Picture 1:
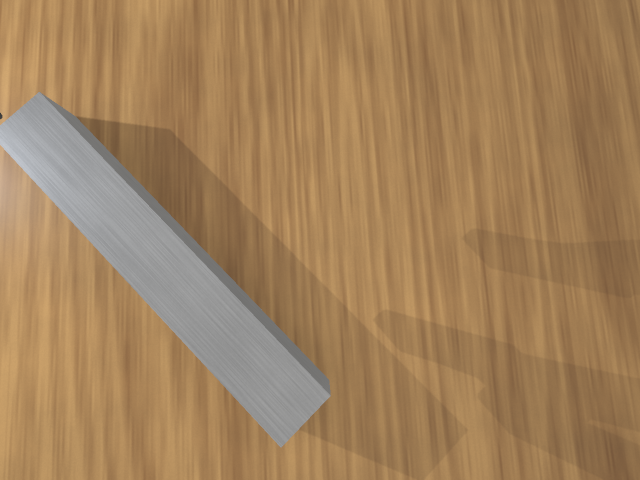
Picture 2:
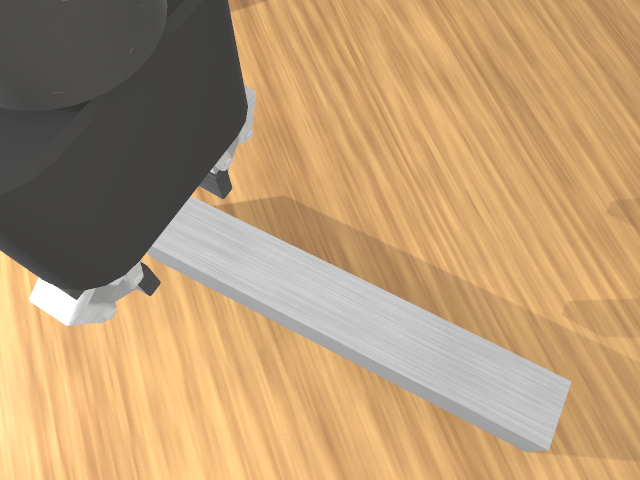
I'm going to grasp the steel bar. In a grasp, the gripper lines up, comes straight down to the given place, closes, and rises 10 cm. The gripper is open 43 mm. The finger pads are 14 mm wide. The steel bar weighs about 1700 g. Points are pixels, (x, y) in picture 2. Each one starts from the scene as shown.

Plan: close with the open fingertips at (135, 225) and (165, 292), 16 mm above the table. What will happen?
It slips out as the fingers close.

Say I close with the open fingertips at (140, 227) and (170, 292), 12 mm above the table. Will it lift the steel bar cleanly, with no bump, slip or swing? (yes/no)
no
